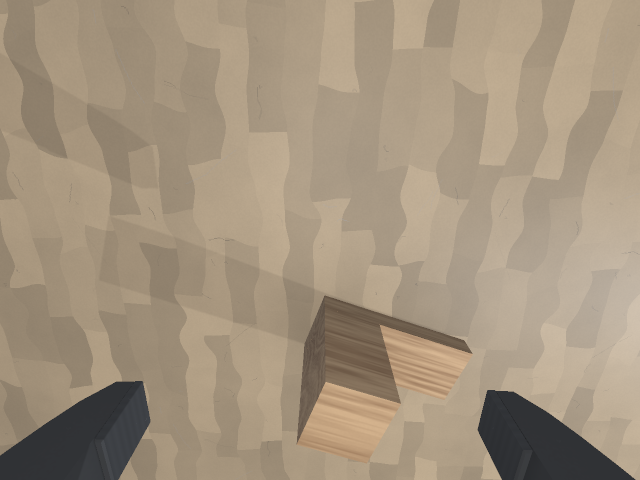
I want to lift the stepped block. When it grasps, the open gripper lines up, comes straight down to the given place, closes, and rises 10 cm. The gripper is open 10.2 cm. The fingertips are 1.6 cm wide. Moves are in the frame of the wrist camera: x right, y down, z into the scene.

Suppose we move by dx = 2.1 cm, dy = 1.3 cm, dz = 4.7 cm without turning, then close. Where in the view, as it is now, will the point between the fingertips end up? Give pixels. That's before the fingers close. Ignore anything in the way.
[364, 383]

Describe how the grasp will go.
It's held firmly, and lifts cleanly.
